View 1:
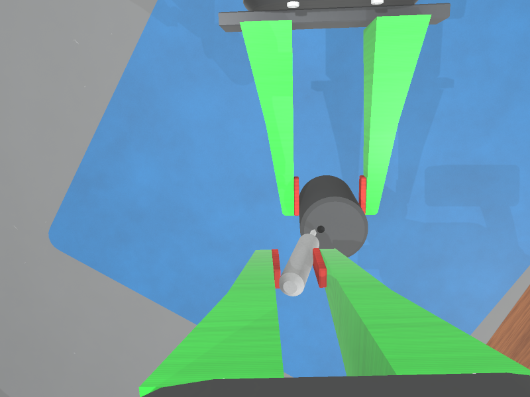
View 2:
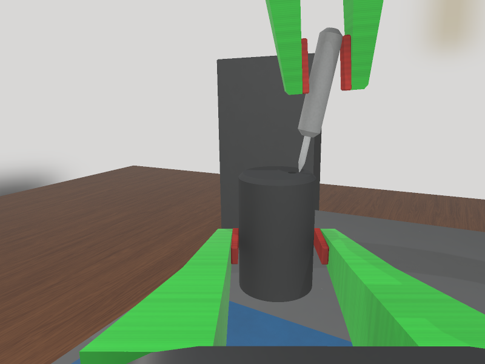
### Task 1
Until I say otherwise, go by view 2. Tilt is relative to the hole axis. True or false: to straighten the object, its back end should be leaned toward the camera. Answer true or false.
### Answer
true
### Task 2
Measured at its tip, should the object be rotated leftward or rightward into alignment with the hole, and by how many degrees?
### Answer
Rightward, 11.3°
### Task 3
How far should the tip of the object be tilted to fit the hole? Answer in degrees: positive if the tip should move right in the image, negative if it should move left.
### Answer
+11.3°
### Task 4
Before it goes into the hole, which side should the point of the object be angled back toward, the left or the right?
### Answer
It should be angled back toward the right.
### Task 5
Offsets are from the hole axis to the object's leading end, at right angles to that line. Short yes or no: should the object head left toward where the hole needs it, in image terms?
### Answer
Yes
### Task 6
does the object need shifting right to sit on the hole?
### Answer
no
